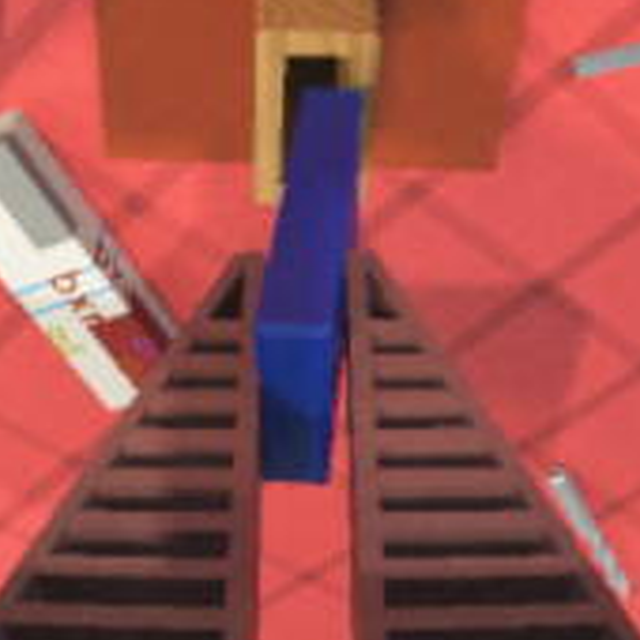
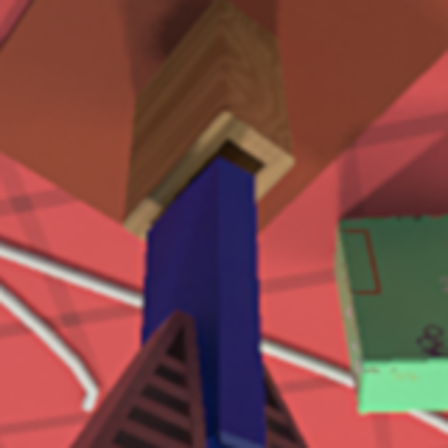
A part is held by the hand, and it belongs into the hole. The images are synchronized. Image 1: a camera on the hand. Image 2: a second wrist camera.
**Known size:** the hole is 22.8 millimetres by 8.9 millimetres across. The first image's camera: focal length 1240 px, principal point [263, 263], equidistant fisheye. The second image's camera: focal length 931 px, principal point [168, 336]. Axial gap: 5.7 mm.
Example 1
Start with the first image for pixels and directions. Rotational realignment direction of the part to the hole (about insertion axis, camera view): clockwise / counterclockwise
clockwise

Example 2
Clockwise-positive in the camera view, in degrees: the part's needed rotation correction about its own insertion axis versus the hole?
3°

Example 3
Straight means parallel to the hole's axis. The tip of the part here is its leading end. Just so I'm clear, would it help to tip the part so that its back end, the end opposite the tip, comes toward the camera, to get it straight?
No

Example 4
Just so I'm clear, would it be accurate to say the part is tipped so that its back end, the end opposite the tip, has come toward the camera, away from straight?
Yes

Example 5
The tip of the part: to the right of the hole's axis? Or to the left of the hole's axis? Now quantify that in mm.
2.6 mm right

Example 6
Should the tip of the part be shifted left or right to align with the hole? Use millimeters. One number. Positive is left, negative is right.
2.6

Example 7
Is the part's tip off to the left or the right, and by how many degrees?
The right, 5°
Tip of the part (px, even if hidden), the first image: [333, 156]
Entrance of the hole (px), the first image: [313, 123]
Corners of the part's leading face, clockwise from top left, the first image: [312, 91], [356, 93], [352, 218], [311, 216]
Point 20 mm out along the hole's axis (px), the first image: [314, 218]
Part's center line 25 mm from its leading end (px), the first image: [317, 260]
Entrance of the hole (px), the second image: [206, 194]
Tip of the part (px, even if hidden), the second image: [199, 200]
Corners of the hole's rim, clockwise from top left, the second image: [227, 137], [267, 164], [186, 247], [148, 223]
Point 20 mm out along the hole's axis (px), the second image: [207, 266]
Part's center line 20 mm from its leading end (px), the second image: [197, 291]
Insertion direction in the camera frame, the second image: [0.02, -0.69, 0.73]
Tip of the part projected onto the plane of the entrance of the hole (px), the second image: [199, 182]
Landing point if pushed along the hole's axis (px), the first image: [332, 131]
